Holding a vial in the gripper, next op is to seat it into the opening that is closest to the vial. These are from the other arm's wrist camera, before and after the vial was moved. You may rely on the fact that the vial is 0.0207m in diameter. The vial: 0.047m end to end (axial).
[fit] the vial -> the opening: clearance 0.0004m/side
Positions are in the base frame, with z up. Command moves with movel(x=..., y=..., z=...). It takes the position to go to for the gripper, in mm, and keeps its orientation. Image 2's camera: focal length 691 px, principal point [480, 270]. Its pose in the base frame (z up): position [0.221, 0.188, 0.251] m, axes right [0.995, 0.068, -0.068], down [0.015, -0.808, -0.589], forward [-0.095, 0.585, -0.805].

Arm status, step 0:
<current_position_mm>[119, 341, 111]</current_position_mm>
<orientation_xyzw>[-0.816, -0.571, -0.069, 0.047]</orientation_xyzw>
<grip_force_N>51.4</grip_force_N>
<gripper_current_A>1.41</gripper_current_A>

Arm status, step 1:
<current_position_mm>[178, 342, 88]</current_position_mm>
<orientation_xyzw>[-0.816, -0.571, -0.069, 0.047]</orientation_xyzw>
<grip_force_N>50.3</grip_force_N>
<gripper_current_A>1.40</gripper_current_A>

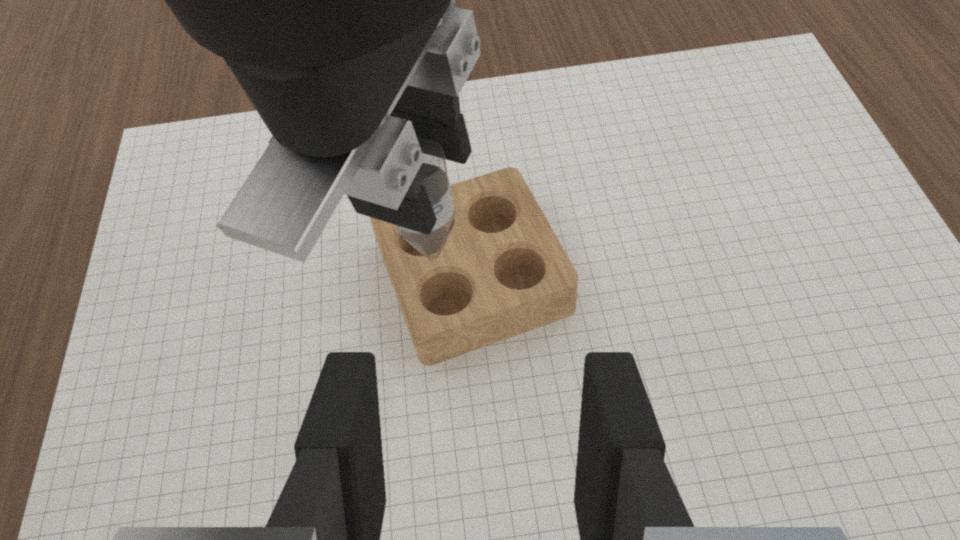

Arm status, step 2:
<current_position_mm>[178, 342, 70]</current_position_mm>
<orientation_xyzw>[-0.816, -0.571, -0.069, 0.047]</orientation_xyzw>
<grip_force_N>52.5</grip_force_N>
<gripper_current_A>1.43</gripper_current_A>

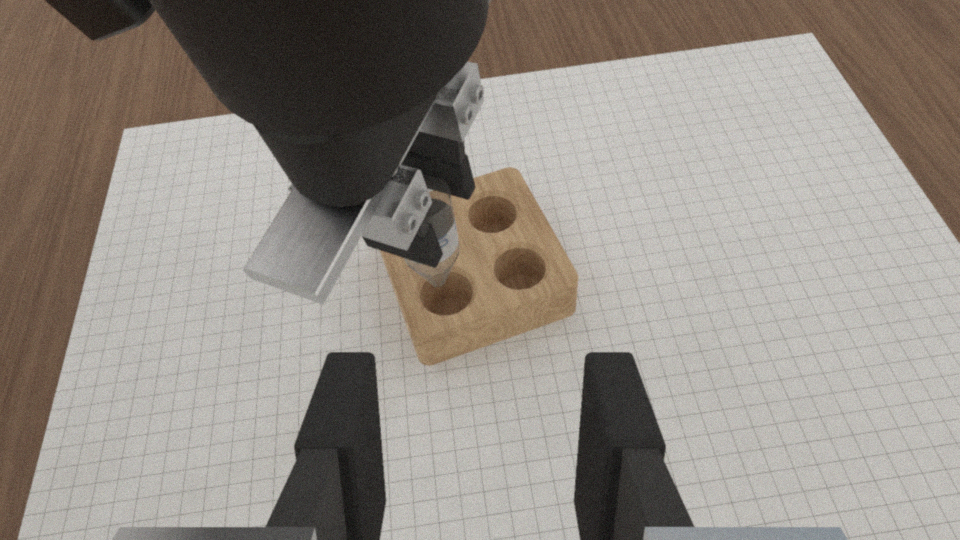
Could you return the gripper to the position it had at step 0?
movel(x=119, y=341, z=111)
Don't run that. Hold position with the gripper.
movel(x=178, y=342, z=70)
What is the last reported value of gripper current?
1.43 A
